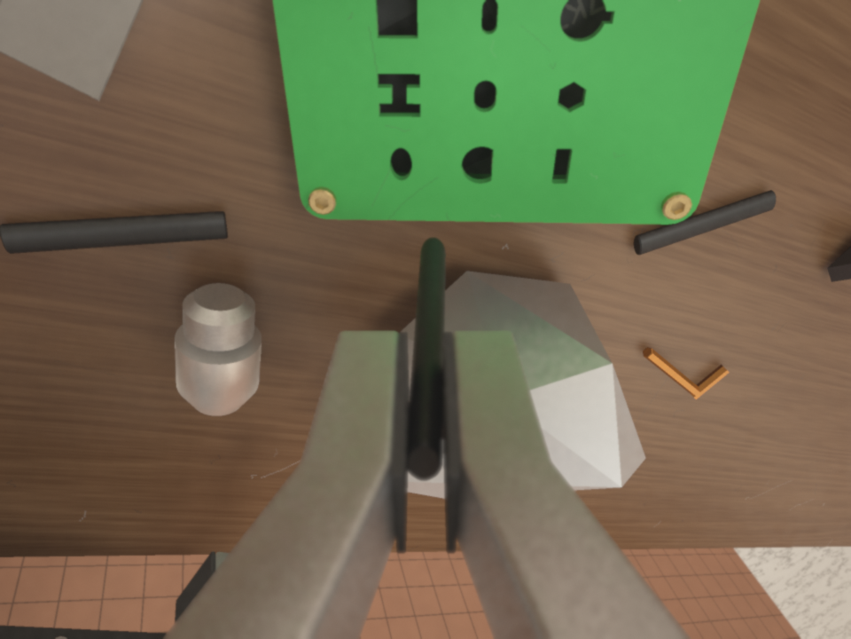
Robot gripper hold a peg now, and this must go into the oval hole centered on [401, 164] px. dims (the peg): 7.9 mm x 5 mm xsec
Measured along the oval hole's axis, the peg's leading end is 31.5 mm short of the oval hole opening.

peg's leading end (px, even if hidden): [433, 253]
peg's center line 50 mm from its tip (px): [424, 453]
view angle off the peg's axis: 32°
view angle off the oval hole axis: 24°
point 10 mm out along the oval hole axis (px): [398, 183]
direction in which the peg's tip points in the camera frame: [0.03, -0.62, 0.79]
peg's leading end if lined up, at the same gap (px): [390, 232]
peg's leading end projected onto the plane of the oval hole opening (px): [436, 182]
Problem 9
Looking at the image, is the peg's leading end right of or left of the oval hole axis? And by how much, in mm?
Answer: right, 9 mm
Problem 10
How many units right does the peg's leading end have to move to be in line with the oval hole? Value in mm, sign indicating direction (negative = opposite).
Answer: -9
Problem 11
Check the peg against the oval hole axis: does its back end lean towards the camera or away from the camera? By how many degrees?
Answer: 0°
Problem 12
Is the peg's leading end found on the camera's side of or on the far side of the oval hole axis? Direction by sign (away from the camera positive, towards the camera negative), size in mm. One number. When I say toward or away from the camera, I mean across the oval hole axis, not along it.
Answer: +4
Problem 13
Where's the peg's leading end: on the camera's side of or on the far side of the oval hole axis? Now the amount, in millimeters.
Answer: far side, 4 mm
